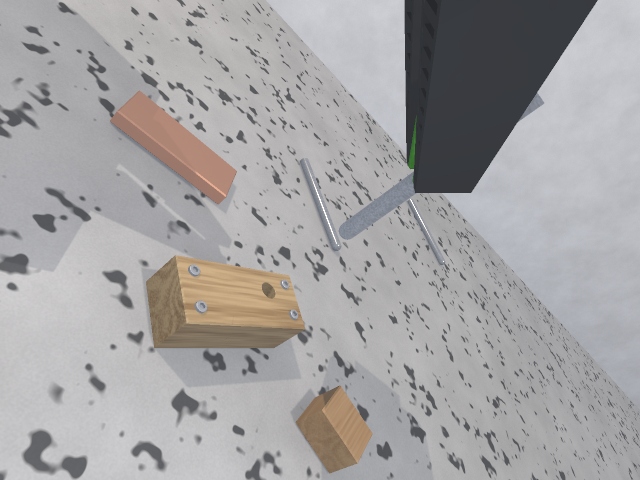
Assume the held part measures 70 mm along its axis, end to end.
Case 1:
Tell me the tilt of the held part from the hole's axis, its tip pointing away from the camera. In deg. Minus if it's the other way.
0

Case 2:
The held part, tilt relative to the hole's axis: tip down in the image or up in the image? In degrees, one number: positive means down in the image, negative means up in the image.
0

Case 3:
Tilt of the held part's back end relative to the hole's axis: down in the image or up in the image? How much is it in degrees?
0°
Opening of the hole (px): (269, 290)
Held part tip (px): (341, 235)
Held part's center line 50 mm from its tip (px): (470, 142)
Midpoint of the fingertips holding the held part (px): (437, 175)
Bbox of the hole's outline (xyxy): [262, 282, 275, 298]
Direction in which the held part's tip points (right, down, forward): [-0.71, 0.52, 0.48]
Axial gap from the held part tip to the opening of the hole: 39 mm
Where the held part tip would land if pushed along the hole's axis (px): (266, 288)
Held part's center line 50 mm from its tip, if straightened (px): (470, 143)
